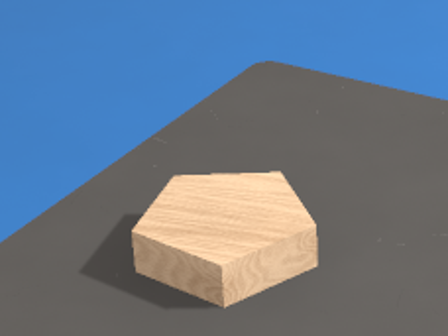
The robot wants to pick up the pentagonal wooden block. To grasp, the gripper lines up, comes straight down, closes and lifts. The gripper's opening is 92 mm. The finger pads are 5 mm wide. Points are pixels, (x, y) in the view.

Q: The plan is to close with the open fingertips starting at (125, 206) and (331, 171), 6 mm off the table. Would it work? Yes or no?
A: No
